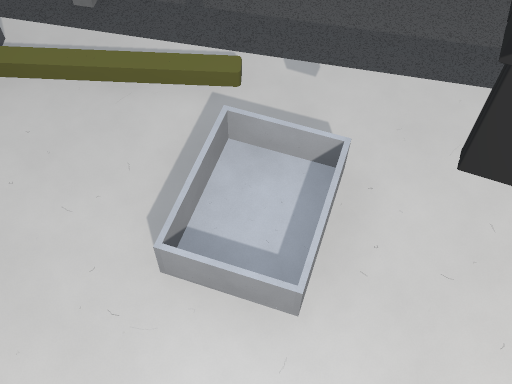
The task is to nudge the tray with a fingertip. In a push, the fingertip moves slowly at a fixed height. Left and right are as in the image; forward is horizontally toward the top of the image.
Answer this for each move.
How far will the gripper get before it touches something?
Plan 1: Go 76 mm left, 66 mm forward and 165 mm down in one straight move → About 187 mm
